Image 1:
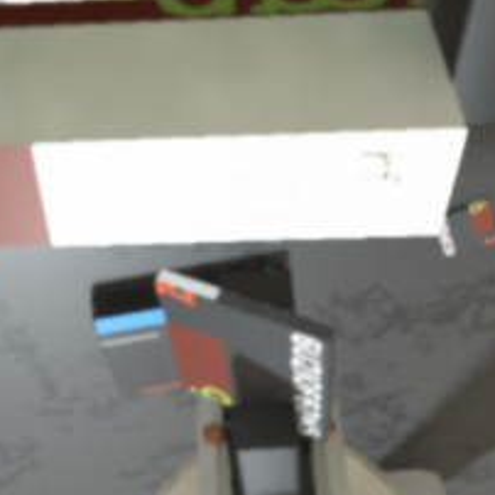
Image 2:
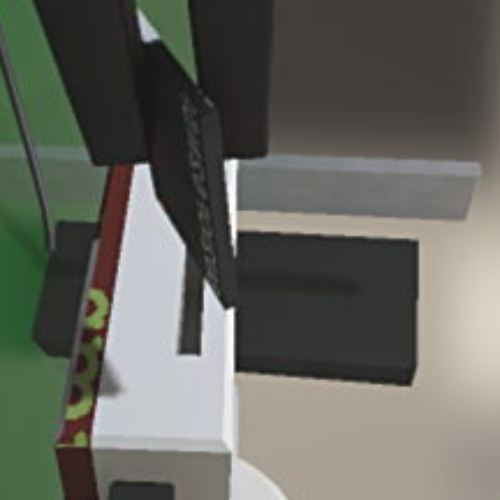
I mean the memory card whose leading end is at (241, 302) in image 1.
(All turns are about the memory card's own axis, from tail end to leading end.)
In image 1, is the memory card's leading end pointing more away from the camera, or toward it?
toward
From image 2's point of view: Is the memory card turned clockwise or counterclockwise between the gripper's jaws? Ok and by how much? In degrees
26° counterclockwise
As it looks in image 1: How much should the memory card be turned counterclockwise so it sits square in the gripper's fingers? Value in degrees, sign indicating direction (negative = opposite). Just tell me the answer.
26
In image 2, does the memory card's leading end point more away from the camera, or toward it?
away
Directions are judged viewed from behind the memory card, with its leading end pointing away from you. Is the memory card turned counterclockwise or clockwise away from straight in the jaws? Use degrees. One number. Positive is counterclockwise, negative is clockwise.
26
